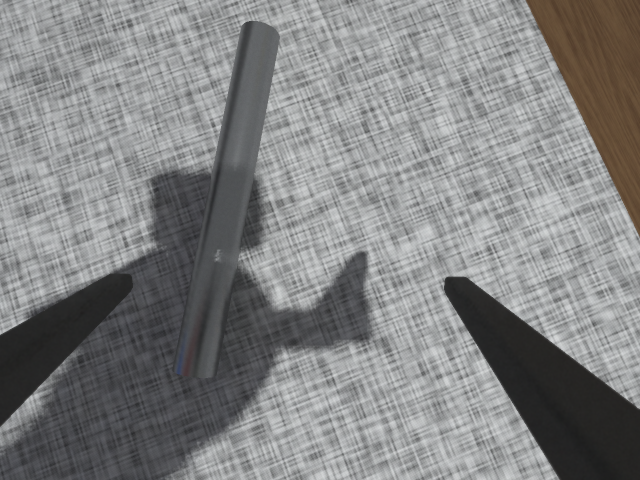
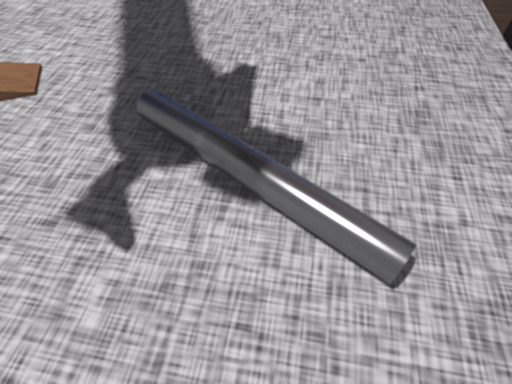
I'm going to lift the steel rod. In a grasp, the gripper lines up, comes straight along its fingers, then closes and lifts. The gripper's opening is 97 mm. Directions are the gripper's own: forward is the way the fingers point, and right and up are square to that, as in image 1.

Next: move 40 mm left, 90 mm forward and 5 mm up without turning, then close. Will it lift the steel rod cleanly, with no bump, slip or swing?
No

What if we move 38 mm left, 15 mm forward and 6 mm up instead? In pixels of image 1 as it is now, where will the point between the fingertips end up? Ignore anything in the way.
[180, 249]

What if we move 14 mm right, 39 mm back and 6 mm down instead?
[336, 373]

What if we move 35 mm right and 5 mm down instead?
[399, 297]
